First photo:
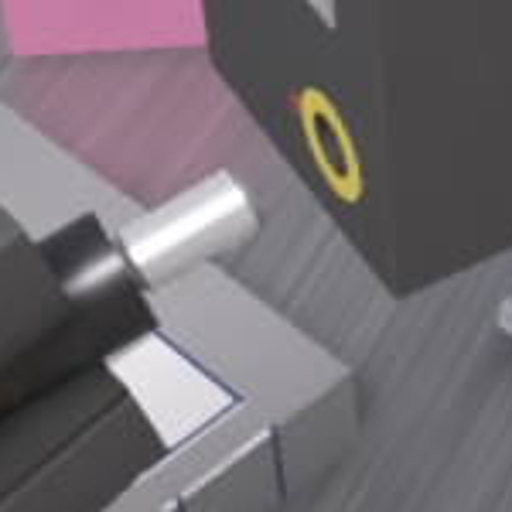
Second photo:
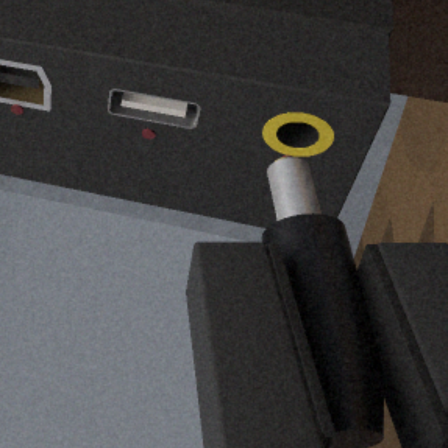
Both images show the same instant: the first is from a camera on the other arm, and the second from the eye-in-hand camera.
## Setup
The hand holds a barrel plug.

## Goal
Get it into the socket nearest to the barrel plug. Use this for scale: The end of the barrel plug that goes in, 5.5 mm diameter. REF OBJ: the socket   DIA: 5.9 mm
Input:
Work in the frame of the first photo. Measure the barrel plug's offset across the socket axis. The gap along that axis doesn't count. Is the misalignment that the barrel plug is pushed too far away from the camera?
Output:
No
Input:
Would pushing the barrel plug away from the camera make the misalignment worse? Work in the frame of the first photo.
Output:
No
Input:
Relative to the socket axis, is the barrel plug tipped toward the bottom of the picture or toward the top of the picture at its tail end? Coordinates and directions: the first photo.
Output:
down
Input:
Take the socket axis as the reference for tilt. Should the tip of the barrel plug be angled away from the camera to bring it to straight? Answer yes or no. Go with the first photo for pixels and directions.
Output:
yes
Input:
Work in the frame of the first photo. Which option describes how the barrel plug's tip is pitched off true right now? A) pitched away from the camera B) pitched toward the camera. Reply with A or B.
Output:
B
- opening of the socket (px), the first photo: (330, 145)
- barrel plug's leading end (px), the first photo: (251, 194)
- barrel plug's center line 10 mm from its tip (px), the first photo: (138, 260)
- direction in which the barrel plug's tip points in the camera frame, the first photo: [0.84, -0.50, 0.20]
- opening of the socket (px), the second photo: (297, 134)
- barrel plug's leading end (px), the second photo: (286, 164)
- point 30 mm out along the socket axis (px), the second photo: (287, 316)
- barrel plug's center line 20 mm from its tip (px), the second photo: (318, 298)
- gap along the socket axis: 8.6 mm
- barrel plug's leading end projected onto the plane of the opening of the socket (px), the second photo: (289, 117)
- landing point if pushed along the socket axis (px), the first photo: (349, 153)
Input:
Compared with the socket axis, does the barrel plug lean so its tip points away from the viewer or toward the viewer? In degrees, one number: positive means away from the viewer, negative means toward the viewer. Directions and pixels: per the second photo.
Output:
-5
